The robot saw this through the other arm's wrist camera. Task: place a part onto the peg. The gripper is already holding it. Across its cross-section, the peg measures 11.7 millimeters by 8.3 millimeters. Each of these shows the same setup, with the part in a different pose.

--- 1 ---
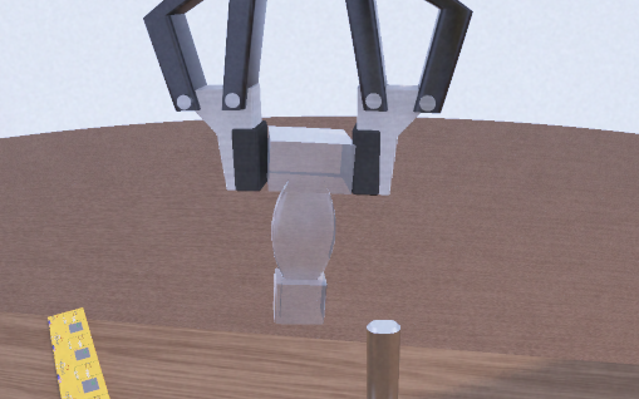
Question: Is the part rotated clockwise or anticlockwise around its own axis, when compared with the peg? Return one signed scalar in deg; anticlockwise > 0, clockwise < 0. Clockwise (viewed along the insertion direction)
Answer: 10.6

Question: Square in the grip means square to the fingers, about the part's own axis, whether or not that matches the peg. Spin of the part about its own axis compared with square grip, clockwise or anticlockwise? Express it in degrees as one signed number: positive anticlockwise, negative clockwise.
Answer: 14.3

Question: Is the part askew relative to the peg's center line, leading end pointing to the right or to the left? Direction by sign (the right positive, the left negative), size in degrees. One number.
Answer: -6.9

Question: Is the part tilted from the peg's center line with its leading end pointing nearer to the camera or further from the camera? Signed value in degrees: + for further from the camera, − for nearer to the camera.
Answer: -1.9

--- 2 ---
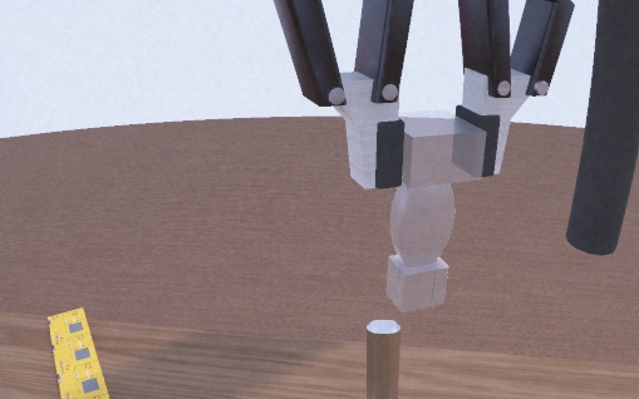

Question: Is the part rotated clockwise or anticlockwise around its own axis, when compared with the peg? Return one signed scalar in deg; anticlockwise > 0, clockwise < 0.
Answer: 24.5

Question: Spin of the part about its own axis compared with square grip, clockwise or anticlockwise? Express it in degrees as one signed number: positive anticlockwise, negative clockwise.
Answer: 0.0

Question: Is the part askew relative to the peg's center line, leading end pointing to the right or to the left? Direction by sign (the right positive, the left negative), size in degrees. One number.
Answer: -3.3

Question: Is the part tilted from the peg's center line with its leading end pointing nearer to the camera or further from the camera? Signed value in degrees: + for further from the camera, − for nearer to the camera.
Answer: 4.7

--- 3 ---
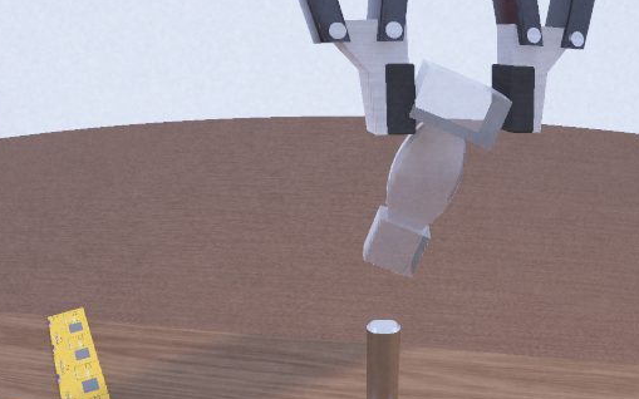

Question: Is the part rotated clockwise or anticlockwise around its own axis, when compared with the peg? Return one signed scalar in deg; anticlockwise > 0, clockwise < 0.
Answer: -1.4

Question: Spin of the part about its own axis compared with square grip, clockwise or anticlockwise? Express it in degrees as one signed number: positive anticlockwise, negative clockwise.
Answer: -16.7

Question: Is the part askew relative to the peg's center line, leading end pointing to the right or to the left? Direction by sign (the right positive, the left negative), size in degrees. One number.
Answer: -22.0

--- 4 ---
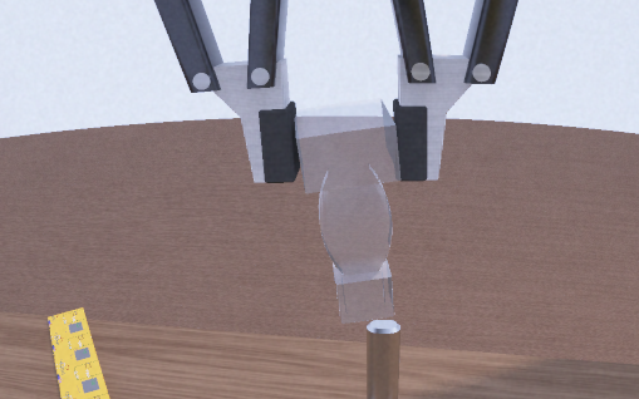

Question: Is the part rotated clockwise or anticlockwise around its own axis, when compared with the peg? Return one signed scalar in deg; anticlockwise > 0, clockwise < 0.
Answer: 7.1

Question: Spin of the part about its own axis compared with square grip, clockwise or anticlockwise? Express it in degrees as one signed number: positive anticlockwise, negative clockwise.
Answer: 7.4

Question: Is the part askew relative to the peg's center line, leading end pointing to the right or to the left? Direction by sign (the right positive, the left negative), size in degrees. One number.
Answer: 4.6

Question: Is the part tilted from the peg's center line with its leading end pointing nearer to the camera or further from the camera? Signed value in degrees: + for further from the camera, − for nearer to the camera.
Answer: 7.8

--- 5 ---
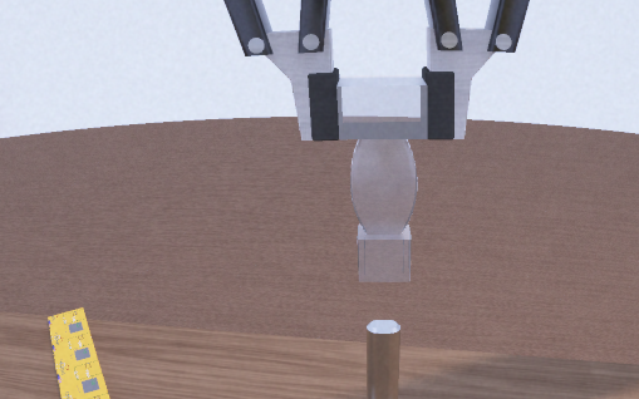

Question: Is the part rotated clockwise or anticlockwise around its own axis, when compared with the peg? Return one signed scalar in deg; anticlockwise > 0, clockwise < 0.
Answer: 0.0

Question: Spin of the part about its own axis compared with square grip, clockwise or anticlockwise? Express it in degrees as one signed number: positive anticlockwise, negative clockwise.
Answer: 0.0

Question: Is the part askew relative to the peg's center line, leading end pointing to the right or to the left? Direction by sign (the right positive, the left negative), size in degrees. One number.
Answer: 0.0

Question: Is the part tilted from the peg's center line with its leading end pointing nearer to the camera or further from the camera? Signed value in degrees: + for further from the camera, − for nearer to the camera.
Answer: 0.0

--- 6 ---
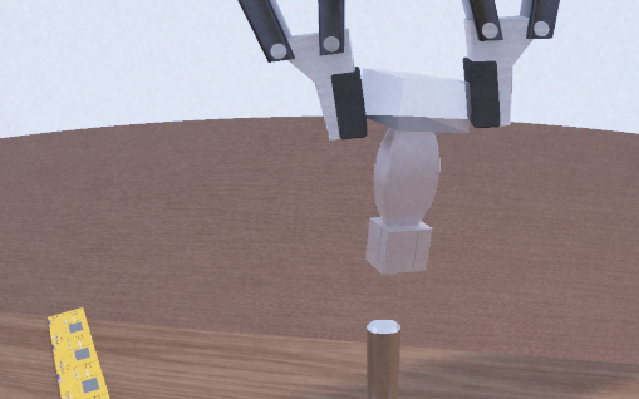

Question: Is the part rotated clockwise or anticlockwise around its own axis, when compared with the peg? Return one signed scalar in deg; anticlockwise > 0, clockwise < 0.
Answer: 27.3

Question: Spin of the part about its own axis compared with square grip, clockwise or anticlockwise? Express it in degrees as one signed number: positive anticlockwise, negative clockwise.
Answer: 27.6

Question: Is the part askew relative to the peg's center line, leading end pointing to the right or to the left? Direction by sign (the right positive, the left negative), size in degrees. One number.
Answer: -6.6

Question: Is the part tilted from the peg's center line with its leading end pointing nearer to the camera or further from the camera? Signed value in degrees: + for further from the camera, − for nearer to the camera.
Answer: -1.8

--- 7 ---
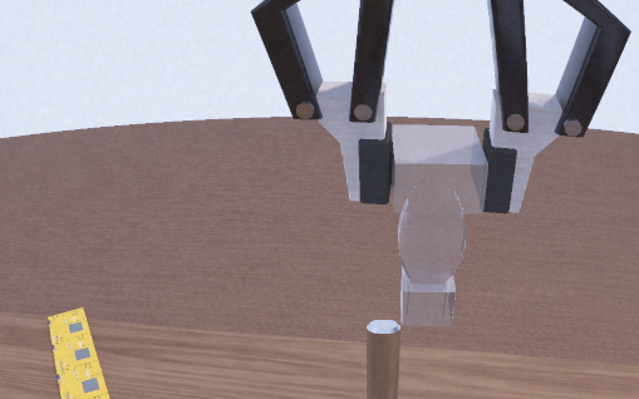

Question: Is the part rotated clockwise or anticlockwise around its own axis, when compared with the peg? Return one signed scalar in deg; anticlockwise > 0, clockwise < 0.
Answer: 0.4

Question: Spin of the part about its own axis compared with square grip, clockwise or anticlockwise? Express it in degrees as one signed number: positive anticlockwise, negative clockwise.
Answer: 6.3

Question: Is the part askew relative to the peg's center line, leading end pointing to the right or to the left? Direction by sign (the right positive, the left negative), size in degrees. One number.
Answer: -1.3

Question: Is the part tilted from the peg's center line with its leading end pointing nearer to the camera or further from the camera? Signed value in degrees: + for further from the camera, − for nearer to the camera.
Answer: 12.6

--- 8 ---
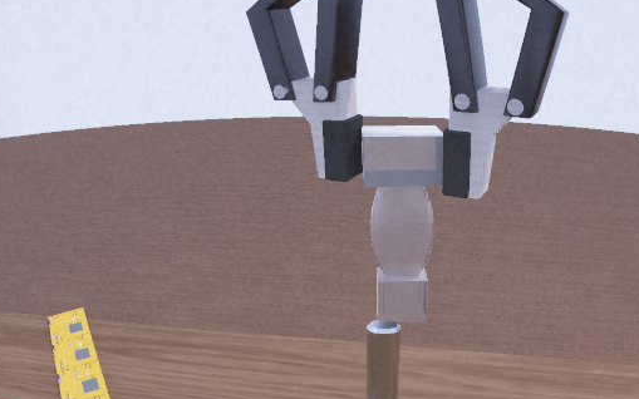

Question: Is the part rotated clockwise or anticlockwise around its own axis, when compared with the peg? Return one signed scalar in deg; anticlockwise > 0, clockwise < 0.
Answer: 1.7

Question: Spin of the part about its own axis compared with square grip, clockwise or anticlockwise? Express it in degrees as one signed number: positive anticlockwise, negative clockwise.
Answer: 26.1

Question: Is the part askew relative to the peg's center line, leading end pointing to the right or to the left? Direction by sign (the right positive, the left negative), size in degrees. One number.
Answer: 0.2

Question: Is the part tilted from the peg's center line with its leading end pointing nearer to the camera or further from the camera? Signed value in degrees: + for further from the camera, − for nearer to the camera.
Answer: -4.3
